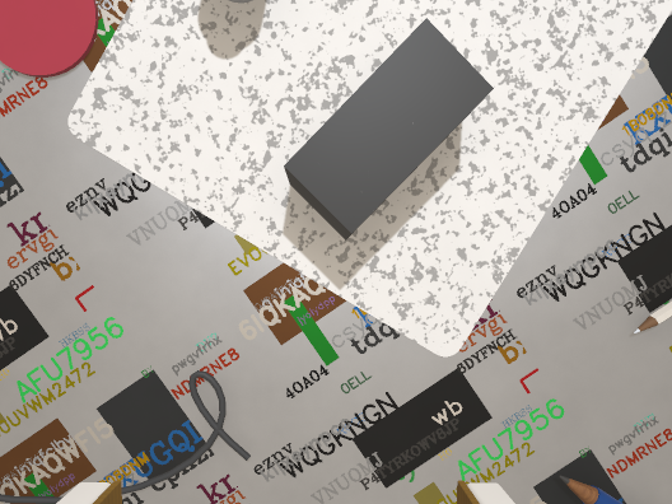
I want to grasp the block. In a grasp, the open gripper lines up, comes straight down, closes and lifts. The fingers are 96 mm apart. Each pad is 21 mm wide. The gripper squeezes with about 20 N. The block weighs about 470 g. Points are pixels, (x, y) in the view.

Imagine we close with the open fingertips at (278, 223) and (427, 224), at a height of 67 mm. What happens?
The fingers miss it, and close on air.
